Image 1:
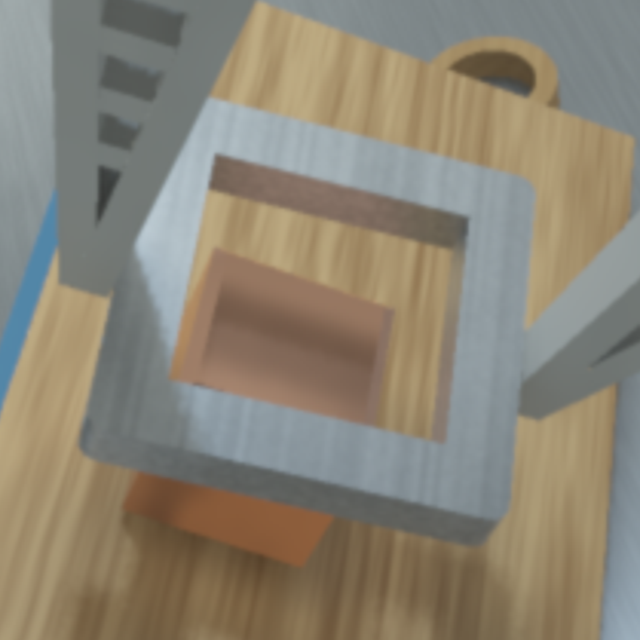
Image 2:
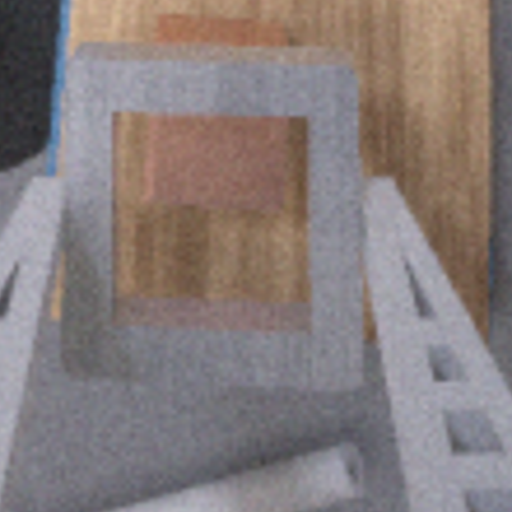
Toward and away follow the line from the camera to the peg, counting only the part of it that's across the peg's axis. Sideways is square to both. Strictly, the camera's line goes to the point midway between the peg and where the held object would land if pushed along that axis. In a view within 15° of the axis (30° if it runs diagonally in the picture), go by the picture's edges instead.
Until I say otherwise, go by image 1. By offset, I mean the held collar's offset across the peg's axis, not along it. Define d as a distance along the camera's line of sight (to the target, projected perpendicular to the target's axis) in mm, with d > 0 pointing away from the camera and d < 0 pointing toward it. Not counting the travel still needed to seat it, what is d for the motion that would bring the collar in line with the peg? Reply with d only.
4.7
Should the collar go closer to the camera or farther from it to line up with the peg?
Farther
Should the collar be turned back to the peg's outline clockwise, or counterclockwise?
clockwise
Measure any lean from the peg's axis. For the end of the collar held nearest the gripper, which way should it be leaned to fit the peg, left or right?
right
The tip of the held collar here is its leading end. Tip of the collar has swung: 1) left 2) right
2
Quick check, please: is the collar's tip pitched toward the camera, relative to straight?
No
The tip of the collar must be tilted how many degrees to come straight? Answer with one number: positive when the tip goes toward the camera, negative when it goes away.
+7°
